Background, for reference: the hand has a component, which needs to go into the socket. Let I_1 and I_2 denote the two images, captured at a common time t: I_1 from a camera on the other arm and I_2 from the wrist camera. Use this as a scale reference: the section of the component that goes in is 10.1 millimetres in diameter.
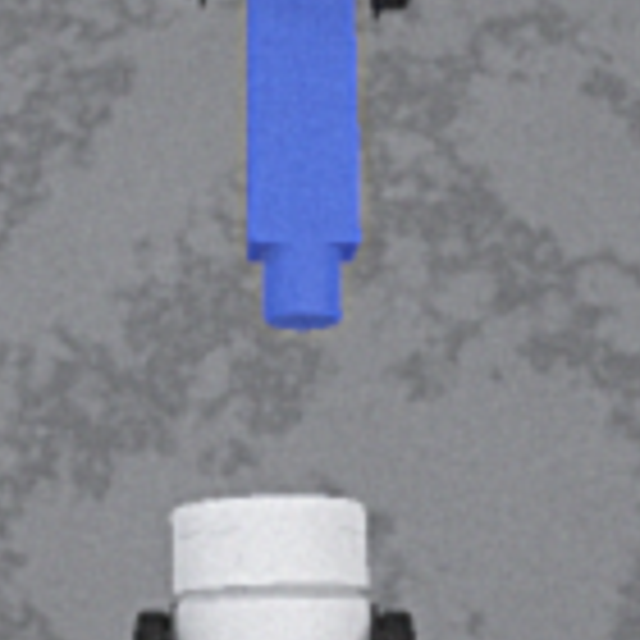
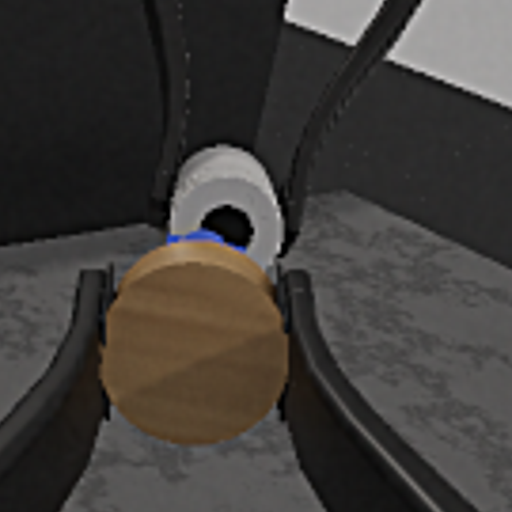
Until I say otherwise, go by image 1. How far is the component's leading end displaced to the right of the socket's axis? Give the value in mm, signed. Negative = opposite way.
5.2

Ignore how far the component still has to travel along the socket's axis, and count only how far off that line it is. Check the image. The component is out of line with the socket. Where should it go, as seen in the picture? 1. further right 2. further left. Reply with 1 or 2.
2

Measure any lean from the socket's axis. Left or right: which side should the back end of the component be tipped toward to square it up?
Left

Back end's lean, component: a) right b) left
a
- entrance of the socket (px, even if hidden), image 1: x=268, y=508
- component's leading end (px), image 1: x=302, y=322
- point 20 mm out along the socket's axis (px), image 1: x=263, y=354
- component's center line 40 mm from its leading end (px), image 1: x=299, y=38
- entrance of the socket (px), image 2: x=226, y=231
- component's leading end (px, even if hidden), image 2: x=202, y=255
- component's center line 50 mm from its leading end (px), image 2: x=196, y=323
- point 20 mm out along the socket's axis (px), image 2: x=228, y=253
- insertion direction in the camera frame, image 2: [0.01, -0.14, 0.99]
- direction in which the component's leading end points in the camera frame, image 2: [0.03, -0.12, 0.99]
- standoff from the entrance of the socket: 24.2 mm
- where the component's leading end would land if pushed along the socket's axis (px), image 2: x=201, y=228
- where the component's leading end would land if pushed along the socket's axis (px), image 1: x=309, y=507
